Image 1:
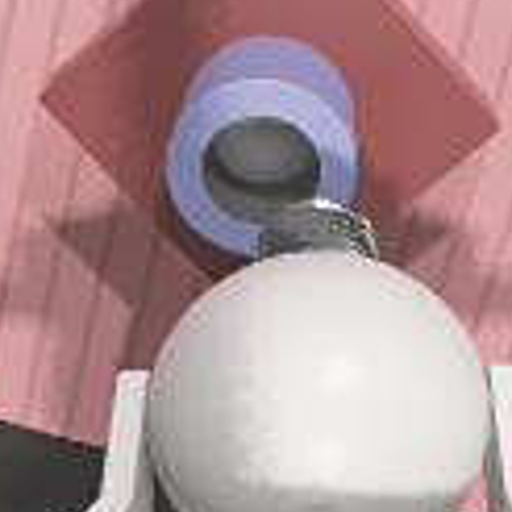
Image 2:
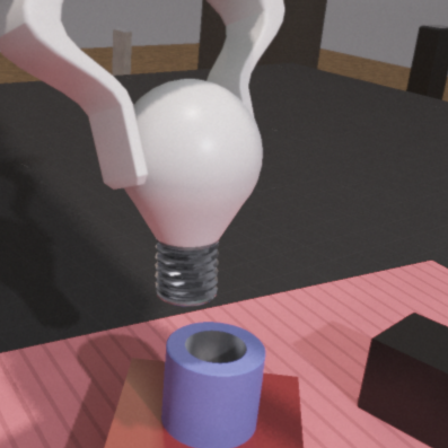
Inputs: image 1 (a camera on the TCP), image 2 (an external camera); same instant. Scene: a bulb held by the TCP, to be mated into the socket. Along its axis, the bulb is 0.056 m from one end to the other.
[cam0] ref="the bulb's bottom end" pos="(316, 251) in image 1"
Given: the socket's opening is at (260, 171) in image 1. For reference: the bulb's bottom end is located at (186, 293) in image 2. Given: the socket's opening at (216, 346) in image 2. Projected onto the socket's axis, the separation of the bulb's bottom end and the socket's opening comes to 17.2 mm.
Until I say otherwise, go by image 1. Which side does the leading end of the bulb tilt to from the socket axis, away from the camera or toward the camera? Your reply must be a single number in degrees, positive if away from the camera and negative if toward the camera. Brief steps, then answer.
Leading end at (316, 251)
50 mm back along its center line: (319, 481)
If it were straight, that would be at (314, 457)
The difference has a component of 24.9 px away from the camera
At about 7.98 px/mm, that's 24.9 / 7.98 = 3.1 mm
Its back end leans asin(3.1 / 50) = 4° that way, so its leading end points toward the camera
Answer: -4
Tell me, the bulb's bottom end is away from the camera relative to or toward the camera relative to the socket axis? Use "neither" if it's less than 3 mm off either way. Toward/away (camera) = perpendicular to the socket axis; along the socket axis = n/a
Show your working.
Image 1: leading end at (316, 251), socket at (260, 171)
Image 2: leading end at (186, 293), socket at (216, 346)
Let g be the gap along the axis, d the offset away from image 1's camera, and s the offset to the right in image 1
s ≈ 8.5 mm
In image 1 it looks 10.1 mm out along the axis: 0.36 g + 0.93 d - 0.06 s = 10.1
In image 2 it looks 13.3 mm out along the axis: 0.85 g + 0.38 d - 0.37 s = 13.3
Solving: g = 17.2 mm, d = 4.7 mm
Answer: Away
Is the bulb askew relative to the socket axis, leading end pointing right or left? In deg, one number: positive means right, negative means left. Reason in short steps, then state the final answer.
Leading end at (316, 251)
50 mm back along its center line: (319, 481)
If it were straight, that would be at (314, 457)
The difference has a component of 6.6 px right
At about 10.28 px/mm, that's 6.6 / 10.28 = 0.6 mm
Its back end leans asin(0.6 / 50) = 1° that way, so its leading end points left
Answer: -1
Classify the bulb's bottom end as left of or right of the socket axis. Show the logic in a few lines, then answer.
Leading end at (316, 251), socket at (260, 171)
Gap along the axis ≈ 17.2 mm
Pushed straight in, it lands at (316, 204)
Its miss has a component of 57.9 px right
Scale that way ≈ 6.78 px/mm
Offset = 57.9 / 6.78 = 8.5 mm
Answer: Right
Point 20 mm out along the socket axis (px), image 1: (253, 223)
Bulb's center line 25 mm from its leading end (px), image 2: (188, 205)
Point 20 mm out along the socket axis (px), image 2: (222, 283)
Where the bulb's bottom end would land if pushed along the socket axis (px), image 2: (182, 347)
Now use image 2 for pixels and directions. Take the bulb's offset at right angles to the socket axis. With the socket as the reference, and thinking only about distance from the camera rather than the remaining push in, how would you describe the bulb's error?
Closer to the camera than the target
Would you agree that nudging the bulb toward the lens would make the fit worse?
Yes
